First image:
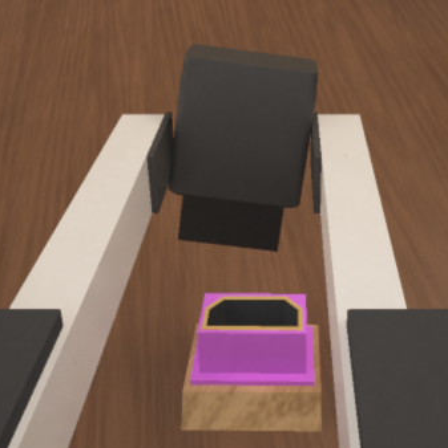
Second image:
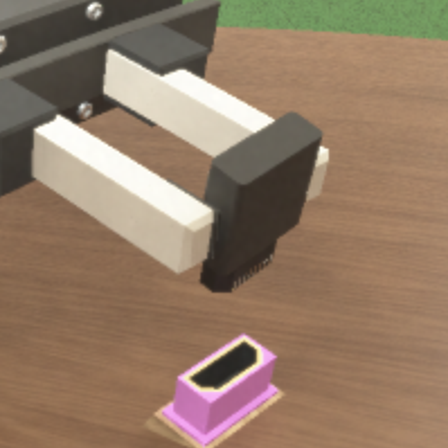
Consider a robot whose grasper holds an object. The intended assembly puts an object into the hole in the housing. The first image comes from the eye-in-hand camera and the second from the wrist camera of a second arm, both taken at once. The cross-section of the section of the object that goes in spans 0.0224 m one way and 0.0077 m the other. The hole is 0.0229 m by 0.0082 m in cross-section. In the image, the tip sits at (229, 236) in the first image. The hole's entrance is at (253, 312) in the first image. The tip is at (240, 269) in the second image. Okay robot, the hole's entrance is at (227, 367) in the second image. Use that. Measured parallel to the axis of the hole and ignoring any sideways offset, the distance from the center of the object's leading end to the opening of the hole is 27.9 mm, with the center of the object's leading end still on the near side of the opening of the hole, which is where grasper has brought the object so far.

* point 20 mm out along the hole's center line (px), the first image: (252, 247)
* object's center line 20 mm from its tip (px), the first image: (240, 156)
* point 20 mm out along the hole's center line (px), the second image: (239, 311)
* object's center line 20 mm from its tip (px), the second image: (252, 215)
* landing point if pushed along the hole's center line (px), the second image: (224, 348)
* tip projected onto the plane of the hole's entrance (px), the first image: (232, 331)
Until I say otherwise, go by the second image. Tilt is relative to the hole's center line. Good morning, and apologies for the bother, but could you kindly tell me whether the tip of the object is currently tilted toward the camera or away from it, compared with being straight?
Away
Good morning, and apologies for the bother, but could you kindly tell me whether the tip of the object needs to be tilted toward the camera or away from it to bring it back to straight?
Toward
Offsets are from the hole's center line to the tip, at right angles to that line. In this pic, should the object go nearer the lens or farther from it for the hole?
Nearer
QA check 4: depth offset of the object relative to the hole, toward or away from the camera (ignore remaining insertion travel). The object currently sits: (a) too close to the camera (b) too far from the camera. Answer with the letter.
b
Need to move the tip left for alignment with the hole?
no
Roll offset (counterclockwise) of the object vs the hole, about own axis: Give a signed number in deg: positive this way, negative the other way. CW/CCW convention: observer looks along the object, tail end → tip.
1
